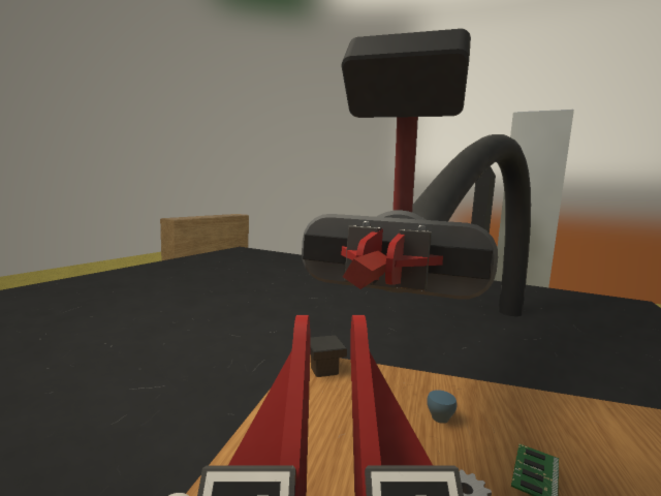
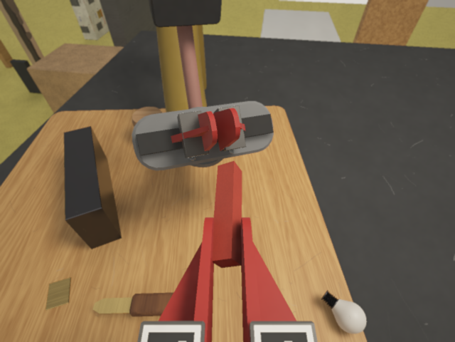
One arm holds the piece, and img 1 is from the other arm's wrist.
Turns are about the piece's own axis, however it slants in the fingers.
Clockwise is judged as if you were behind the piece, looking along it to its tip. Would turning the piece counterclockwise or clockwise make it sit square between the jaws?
Clockwise
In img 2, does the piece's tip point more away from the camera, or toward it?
Away
